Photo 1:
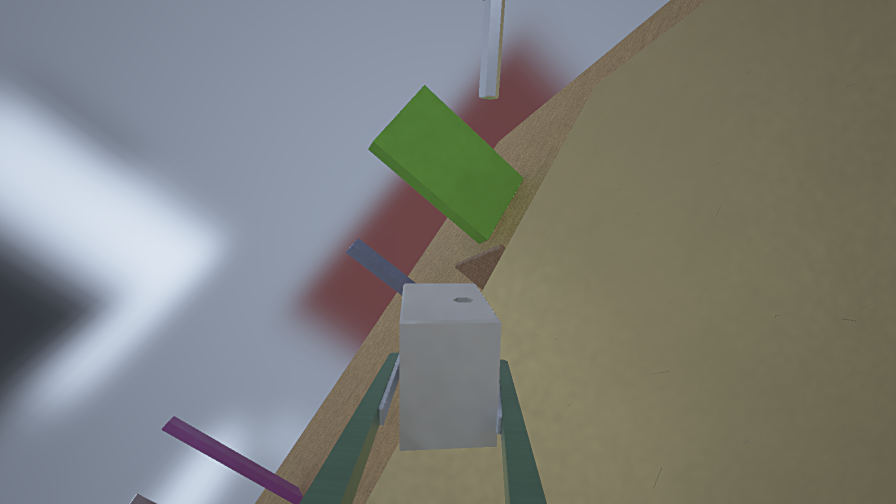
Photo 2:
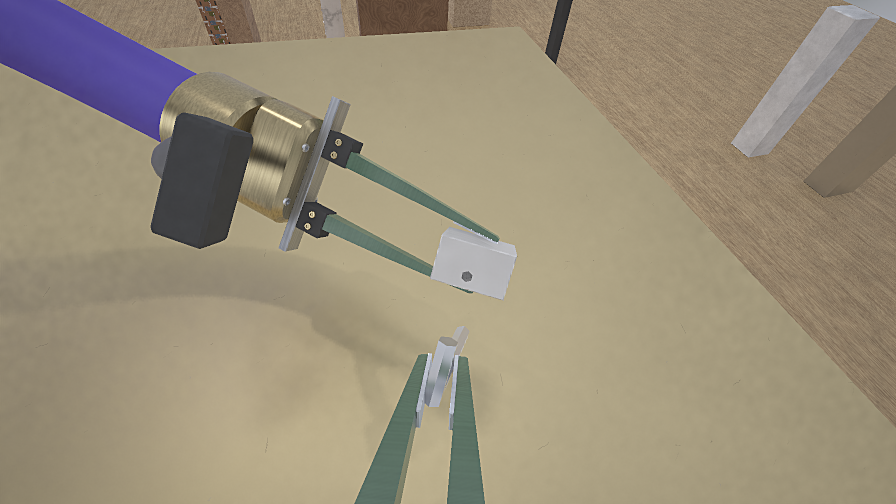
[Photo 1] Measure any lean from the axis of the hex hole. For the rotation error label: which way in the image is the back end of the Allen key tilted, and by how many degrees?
Right, 1.9°
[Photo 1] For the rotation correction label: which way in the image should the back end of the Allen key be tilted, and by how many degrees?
Left, 1.9°
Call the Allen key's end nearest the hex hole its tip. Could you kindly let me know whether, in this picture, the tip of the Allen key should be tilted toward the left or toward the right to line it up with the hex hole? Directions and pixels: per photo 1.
The tip should be tilted toward the right.
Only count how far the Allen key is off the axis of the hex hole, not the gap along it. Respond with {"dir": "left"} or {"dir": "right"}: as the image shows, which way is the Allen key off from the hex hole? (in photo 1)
{"dir": "right"}
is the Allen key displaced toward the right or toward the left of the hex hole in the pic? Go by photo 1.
toward the right
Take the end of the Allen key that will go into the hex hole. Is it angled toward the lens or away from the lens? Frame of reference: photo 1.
Away from the lens
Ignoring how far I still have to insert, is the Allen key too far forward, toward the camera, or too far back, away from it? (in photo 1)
It's too far back.
